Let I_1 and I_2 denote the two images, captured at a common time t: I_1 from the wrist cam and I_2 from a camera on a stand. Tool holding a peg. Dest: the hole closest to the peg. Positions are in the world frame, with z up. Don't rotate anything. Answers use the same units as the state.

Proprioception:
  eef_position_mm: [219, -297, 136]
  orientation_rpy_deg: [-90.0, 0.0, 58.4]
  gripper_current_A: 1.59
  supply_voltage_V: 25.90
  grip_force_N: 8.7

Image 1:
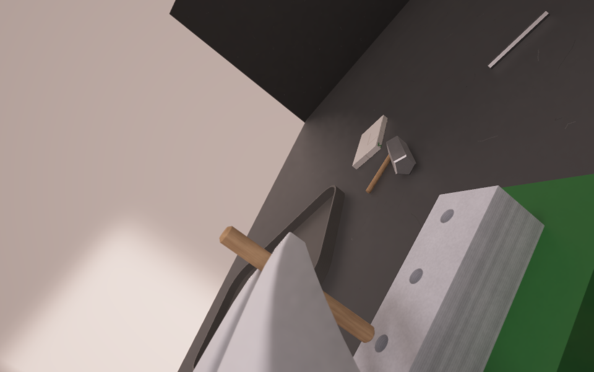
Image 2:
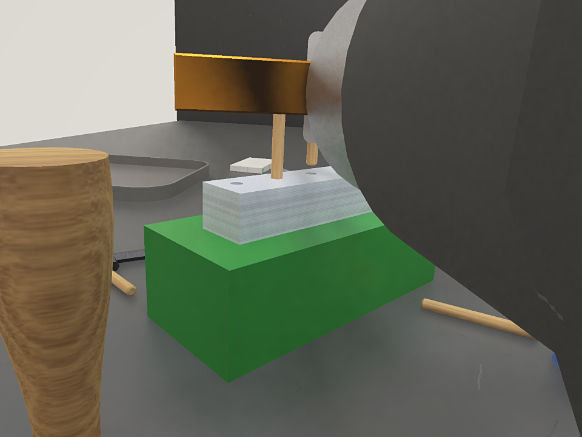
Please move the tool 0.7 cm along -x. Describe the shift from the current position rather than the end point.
[-7, 0, 0]
